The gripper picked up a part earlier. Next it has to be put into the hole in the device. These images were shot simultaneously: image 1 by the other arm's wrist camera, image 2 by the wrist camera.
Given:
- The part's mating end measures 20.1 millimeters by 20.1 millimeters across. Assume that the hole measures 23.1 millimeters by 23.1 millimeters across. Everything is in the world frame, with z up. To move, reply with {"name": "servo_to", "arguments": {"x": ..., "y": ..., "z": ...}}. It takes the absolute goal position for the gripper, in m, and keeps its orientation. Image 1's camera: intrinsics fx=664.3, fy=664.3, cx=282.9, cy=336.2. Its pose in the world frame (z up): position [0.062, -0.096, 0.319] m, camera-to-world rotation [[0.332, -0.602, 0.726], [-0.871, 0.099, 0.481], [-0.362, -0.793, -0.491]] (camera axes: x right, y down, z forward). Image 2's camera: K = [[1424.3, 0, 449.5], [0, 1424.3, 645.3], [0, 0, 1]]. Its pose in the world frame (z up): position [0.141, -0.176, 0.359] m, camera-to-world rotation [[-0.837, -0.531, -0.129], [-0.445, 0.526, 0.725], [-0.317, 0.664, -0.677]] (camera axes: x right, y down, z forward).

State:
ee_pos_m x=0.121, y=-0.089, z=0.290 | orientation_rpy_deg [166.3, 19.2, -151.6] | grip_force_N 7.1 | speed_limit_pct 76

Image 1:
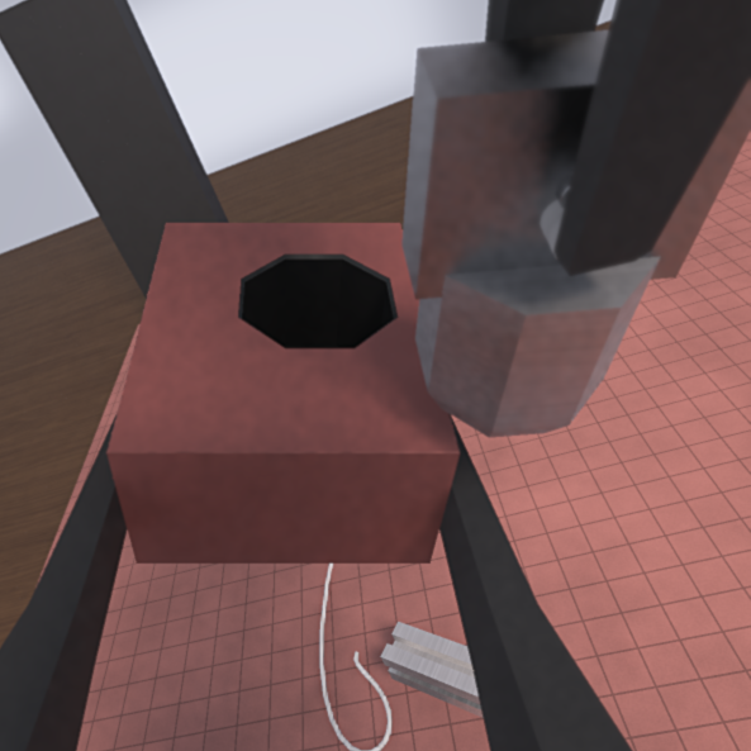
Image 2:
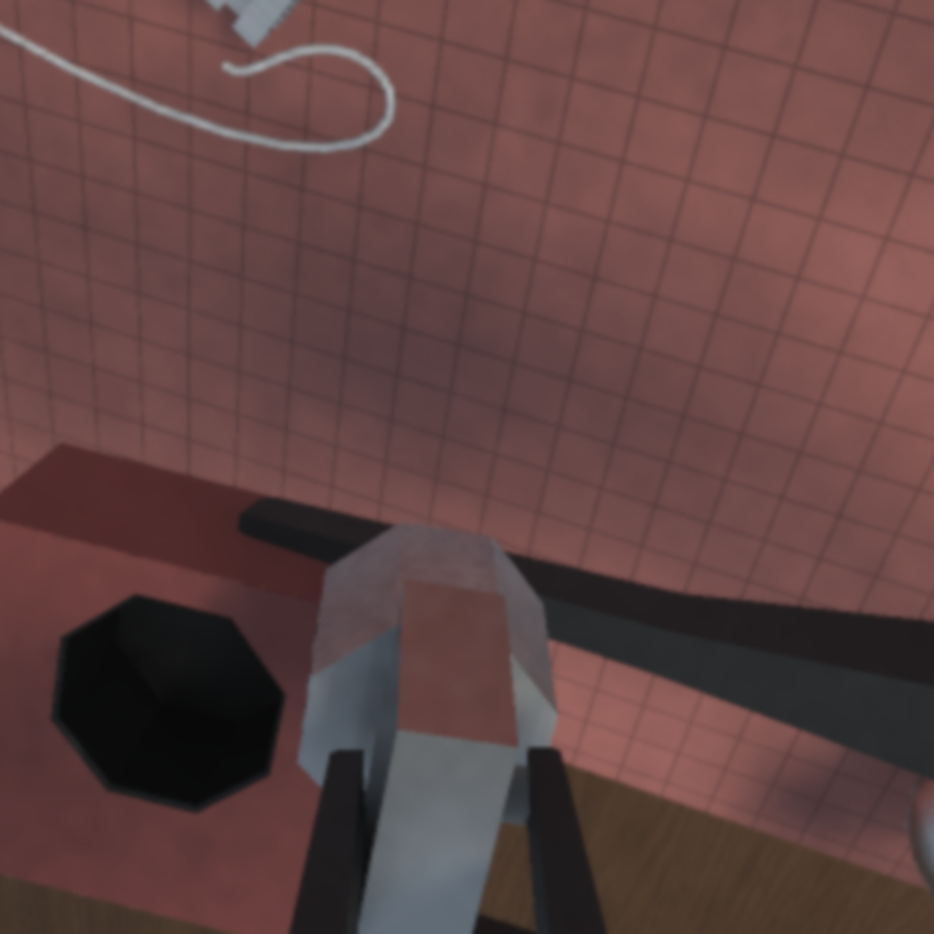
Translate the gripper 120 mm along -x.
{"name": "servo_to", "arguments": {"x": 0.001, "y": -0.089, "z": 0.290}}
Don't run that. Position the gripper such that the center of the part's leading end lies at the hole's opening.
{"name": "servo_to", "arguments": {"x": 0.137, "y": -0.061, "z": 0.297}}
